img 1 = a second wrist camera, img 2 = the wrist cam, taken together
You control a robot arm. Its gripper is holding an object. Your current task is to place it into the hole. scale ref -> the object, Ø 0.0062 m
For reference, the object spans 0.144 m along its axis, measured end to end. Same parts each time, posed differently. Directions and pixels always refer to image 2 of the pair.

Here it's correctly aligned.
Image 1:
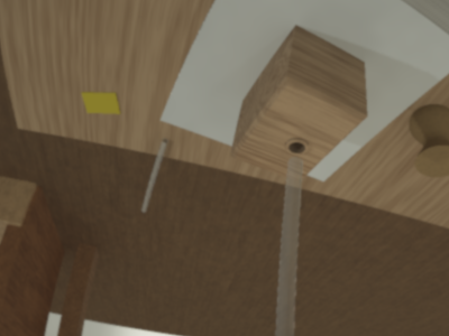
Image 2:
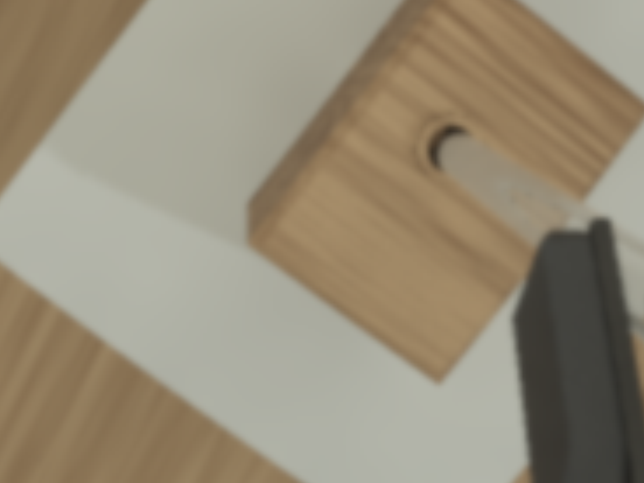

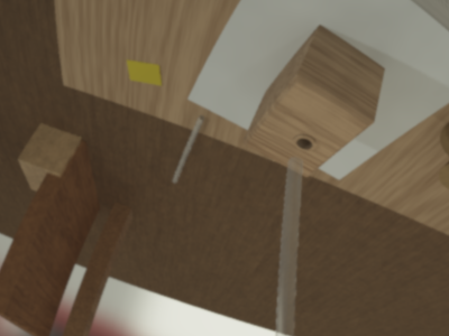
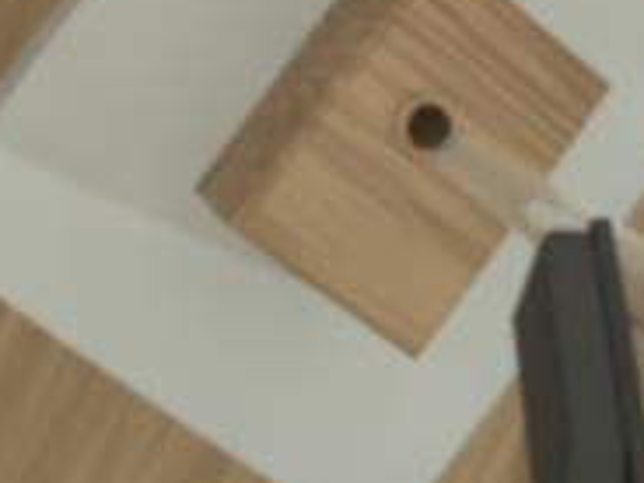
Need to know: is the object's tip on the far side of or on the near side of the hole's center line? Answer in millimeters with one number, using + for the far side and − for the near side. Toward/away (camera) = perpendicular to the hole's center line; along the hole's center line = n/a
+1

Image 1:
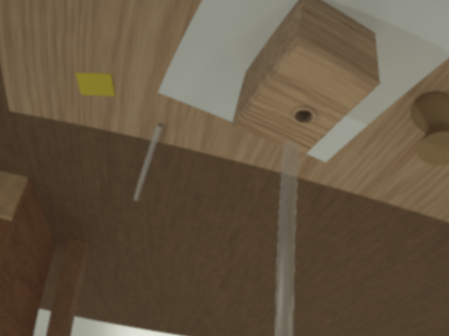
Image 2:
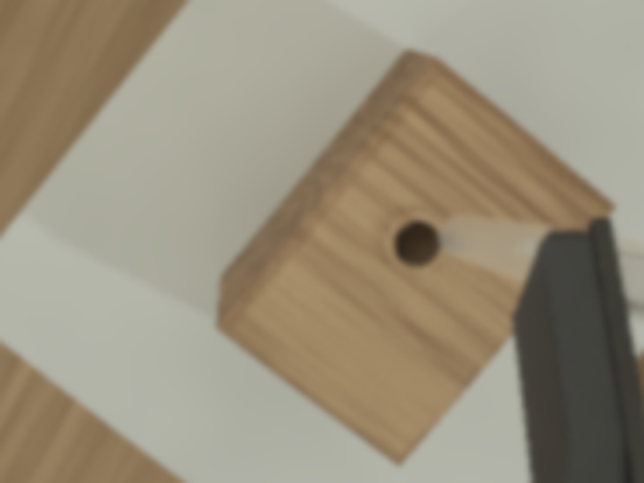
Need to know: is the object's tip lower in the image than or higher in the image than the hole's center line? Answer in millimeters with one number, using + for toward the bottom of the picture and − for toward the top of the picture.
-3

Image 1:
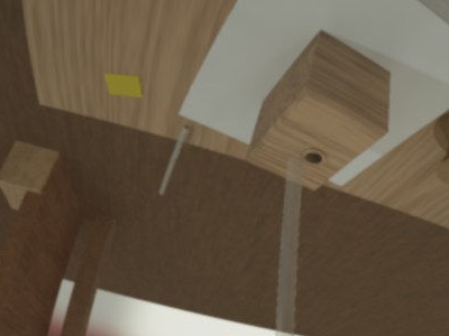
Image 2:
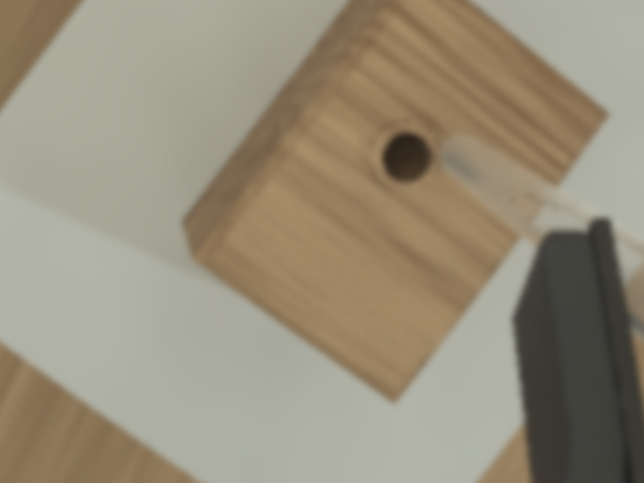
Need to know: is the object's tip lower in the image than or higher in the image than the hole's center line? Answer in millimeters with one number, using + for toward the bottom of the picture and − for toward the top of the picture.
0
